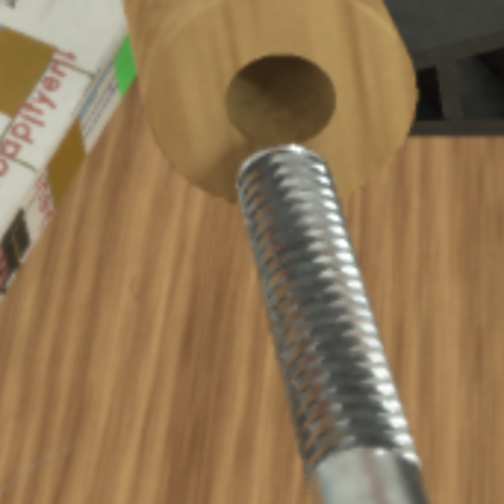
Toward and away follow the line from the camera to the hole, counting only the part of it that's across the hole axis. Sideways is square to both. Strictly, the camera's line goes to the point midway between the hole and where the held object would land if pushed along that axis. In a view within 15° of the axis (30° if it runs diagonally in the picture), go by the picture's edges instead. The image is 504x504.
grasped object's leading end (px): (283, 177)
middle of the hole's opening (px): (280, 101)
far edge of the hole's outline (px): (295, 145)
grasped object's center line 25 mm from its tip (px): (357, 453)
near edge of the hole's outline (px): (265, 55)
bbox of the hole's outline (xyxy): [225, 53, 336, 147]
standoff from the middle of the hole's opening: 2 mm
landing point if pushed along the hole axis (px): (278, 161)
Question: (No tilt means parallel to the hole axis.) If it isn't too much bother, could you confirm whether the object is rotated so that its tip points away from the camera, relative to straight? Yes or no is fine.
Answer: No
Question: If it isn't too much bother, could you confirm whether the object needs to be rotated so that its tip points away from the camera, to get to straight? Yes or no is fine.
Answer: Yes
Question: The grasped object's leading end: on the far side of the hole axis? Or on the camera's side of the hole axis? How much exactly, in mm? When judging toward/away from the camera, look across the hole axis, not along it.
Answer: far side, 6 mm
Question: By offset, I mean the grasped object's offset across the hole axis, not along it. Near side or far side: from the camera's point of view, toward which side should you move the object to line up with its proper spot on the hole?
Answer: Near side
